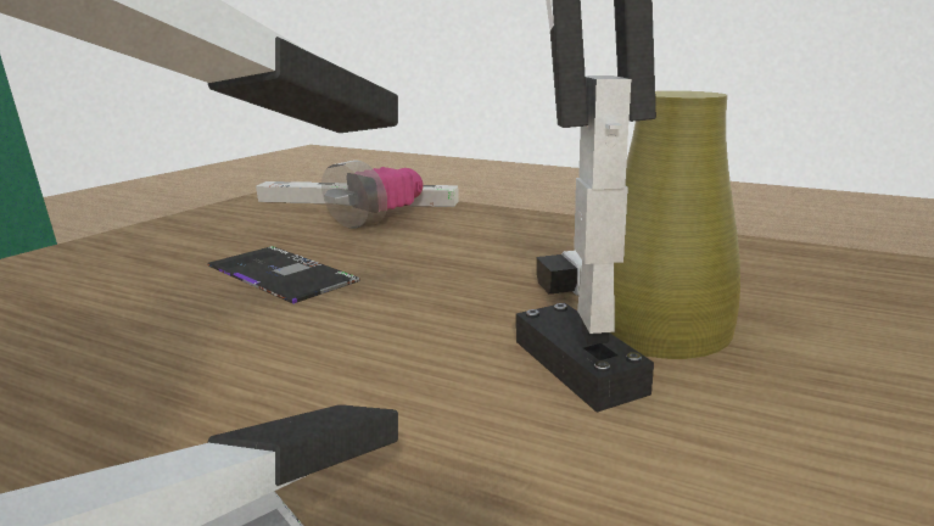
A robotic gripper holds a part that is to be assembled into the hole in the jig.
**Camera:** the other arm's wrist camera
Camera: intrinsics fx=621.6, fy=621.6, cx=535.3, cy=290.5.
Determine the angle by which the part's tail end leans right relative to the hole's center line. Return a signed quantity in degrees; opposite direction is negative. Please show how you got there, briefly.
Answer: Bottom at (594, 337)
50 mm back along its center line: (599, 210)
If it were straight, that would be at (599, 210)
The difference has a component of 0.0 px right
At about 2.85 px/mm, that's 0.0 / 2.85 = 0.0 mm
Its tail end leans asin(0.0 / 50) = 0° that way
So: 0

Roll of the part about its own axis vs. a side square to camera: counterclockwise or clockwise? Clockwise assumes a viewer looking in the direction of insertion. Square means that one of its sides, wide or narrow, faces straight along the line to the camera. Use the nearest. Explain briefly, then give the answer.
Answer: Across its bottom, its midline runs from (584, 338) to (604, 336)
Square to the camera, that would run from (584, 336) to (604, 337)
So it's rolled about 15° counterclockwise
So: counterclockwise

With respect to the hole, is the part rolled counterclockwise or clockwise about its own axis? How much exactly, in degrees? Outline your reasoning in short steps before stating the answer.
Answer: Across its bottom, its midline runs from (584, 338) to (604, 336)
Matched to the hole, that would run from (586, 339) to (602, 335)
So it's rolled about 20° clockwise
So: clockwise, 20°

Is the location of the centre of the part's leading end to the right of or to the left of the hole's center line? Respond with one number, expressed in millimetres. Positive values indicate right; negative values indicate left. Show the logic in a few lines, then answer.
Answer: Bottom at (594, 337), hole at (600, 351)
Gap along the axis ≈ 7.0 mm
Pushed straight in, it lands at (593, 353)
Its miss has a component of 6.5 px left
Scale that way ≈ 2.59 px/mm
Offset = 6.5 / 2.59 = 2.5 mm
So: -2.5

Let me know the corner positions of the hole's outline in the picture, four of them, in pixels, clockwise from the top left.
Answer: (582, 347), (601, 343), (618, 355), (599, 360)

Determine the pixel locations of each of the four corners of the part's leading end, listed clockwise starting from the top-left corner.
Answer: (581, 332), (600, 330), (607, 343), (588, 344)

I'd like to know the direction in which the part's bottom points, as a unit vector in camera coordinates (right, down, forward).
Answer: [0.00, 0.93, 0.38]
